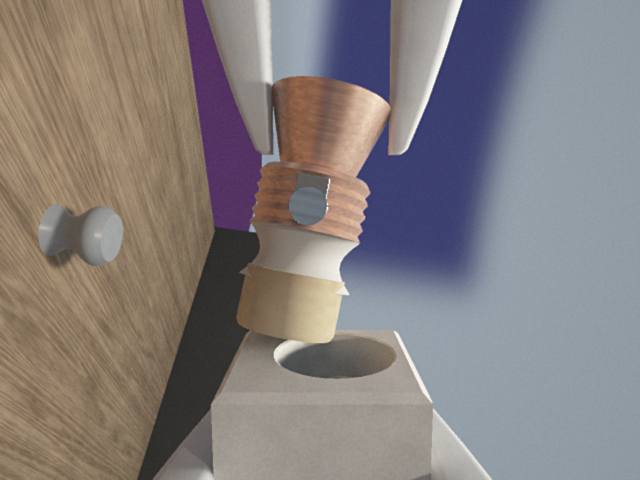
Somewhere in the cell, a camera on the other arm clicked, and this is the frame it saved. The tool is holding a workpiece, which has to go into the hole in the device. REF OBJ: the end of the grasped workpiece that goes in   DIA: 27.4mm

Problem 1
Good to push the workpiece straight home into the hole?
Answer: No. Swing the workpiece's back end 12° to the left and 10° nearer to the camera, pivoting on its tip. Move the workpiece 13.6 mm to the right and 7.4 mm nearer to the camera. Then slide it straight in.

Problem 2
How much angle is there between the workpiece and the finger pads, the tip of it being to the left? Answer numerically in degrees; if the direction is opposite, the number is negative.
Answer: 12

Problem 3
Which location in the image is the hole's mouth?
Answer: (334,352)

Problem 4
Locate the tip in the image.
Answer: (284,330)

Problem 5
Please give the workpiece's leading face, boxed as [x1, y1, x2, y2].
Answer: [238, 319, 330, 342]

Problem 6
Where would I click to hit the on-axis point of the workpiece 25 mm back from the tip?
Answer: (302,242)

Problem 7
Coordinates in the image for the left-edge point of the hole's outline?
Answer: (275,353)

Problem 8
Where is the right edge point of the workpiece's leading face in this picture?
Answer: (330,339)

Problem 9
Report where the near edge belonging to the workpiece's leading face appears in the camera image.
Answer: (283,338)

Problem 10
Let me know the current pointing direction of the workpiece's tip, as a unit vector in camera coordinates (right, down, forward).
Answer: [-0.20, 0.98, -0.05]

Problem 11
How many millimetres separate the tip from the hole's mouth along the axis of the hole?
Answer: 3.6 mm

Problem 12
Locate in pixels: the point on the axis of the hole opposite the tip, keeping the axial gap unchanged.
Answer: (335,339)

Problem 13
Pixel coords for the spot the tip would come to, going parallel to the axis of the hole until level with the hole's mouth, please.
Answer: (284,343)

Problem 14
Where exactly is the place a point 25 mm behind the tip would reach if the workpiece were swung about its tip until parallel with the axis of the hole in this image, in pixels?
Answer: (283,241)

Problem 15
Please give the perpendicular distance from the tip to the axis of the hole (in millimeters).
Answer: 15.5
